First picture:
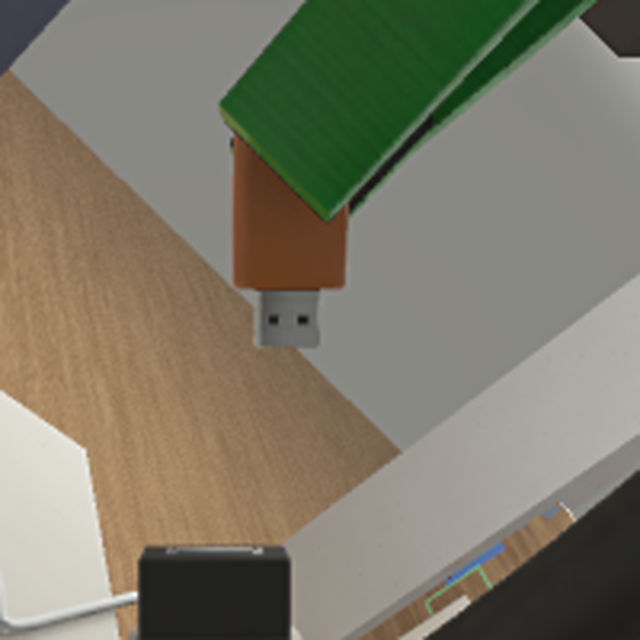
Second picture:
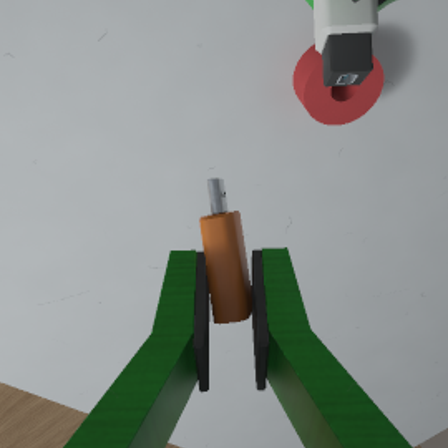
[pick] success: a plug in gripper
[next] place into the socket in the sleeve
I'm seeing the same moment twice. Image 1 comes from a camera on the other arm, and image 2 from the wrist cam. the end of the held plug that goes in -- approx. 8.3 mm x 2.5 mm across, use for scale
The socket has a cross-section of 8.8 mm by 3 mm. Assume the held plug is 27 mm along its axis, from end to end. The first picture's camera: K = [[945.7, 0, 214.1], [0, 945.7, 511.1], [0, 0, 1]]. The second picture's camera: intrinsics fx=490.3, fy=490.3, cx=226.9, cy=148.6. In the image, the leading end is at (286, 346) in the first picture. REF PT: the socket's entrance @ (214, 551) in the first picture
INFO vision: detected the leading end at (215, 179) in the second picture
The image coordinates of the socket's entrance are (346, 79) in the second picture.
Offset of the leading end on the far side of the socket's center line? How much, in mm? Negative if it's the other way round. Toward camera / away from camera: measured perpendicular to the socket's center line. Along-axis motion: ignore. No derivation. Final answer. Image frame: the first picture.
28.9
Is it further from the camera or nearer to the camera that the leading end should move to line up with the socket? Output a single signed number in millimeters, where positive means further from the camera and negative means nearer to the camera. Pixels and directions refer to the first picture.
-28.9
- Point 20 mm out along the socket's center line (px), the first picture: (214, 344)
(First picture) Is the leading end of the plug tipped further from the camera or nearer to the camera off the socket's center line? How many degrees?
Further, 7°
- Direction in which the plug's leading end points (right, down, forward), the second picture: [-0.15, -0.98, 0.11]
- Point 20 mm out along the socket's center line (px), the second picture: (351, 170)
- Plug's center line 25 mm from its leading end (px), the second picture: (233, 304)
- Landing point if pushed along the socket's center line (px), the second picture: (212, 75)
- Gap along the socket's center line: 21.3 mm
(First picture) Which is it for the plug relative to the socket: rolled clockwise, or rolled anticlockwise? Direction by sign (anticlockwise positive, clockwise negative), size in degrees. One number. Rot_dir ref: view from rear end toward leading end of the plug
3
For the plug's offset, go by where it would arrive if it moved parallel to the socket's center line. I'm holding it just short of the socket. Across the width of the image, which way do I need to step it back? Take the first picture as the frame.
To the left.
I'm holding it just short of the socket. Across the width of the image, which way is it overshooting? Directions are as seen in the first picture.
To the right.
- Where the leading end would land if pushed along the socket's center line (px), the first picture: (284, 515)
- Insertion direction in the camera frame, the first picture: [0.00, 0.99, 0.12]
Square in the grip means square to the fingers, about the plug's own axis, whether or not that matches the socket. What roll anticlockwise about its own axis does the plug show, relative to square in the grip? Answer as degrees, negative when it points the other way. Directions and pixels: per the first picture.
8
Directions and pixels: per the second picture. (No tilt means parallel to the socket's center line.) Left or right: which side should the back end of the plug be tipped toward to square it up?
Left
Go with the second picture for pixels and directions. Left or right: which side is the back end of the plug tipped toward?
Right
